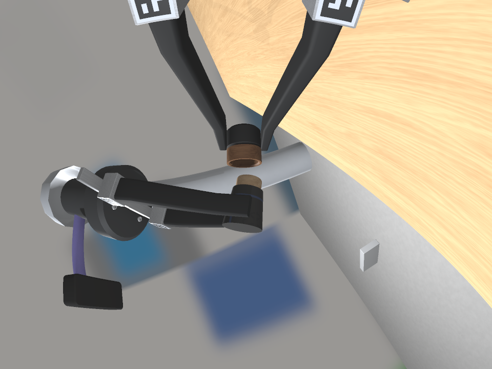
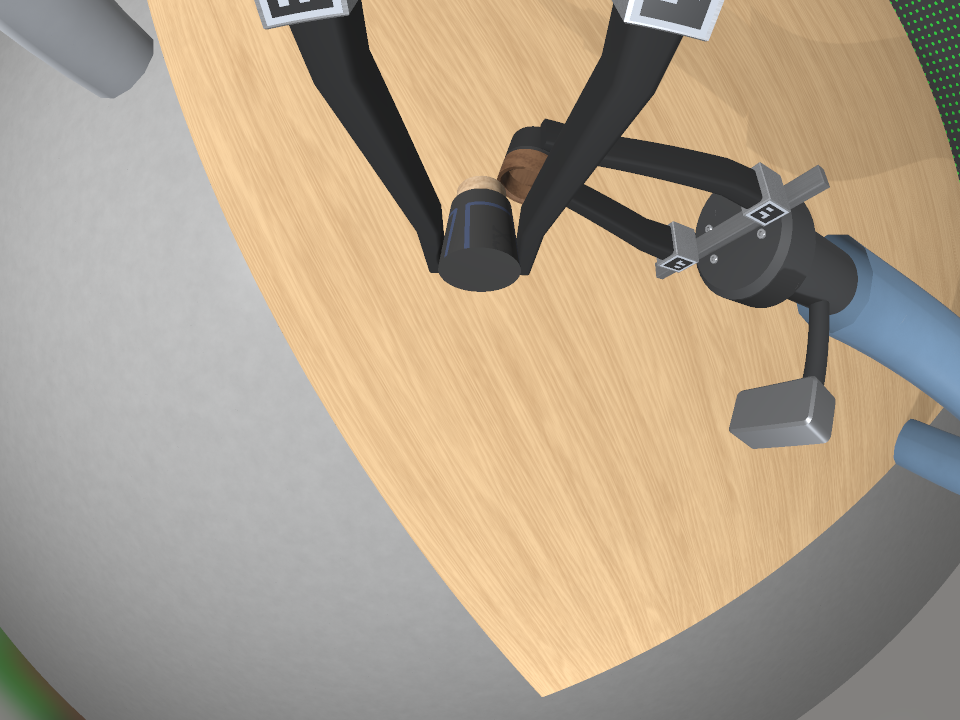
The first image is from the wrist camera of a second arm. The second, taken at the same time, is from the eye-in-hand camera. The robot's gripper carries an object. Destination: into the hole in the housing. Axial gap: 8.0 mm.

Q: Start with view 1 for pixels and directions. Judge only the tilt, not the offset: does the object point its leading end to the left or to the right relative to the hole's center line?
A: Right

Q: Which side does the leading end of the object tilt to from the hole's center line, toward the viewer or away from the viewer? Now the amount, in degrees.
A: Away, 13°

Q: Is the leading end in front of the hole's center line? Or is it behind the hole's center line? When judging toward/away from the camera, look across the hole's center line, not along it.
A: Behind

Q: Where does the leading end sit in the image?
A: (249, 179)

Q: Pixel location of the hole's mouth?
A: (244, 163)

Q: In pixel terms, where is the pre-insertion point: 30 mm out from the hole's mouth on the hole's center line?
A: (245, 209)

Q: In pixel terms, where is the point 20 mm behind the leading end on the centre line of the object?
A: (245, 206)

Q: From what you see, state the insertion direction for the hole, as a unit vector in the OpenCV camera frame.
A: [-0.02, -0.98, 0.18]

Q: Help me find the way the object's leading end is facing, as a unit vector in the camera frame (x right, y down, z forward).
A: [0.15, -0.91, 0.39]

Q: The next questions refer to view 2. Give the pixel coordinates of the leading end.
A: (481, 191)

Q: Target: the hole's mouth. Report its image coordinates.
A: (526, 187)

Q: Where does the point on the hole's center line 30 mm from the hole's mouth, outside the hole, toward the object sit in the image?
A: (505, 252)

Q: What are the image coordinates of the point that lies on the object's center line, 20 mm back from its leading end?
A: (480, 234)

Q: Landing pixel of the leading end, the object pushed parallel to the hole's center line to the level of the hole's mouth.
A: (487, 176)

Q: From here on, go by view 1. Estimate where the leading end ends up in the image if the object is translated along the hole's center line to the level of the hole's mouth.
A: (249, 168)
